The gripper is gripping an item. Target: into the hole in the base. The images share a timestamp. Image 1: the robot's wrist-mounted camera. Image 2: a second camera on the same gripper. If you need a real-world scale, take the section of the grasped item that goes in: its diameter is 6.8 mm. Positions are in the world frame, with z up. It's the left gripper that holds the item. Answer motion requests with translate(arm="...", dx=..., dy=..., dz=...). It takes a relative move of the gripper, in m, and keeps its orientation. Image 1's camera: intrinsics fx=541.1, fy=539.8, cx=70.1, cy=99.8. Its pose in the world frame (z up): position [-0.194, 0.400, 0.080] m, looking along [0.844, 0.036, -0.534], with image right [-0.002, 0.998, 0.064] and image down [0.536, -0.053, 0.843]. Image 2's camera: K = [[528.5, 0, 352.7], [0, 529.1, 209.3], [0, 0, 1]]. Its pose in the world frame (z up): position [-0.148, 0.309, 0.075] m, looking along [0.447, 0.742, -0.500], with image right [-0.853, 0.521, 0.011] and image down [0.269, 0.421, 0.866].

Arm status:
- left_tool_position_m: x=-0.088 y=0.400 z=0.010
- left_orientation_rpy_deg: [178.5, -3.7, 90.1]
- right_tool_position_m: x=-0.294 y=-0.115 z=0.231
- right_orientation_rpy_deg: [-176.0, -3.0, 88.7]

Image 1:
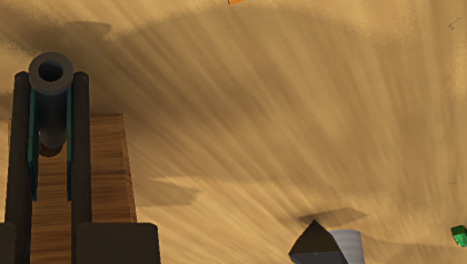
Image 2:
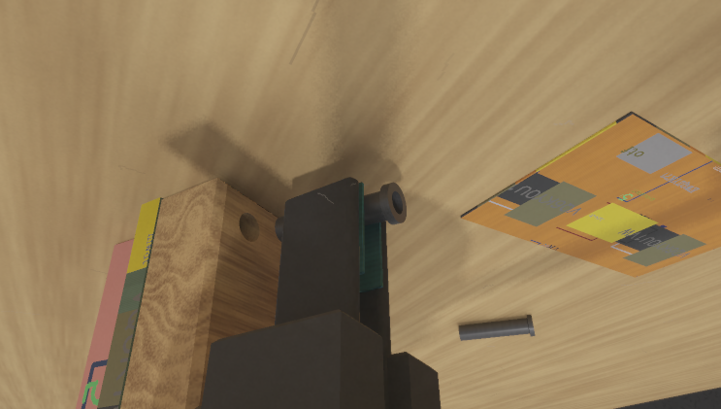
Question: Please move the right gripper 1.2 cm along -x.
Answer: translate(arm="right", dx=-0.012, dy=0.000, dz=0.000)

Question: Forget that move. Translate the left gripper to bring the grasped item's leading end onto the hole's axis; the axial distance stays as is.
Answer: translate(arm="left", dx=0.000, dy=-0.001, dz=-0.003)
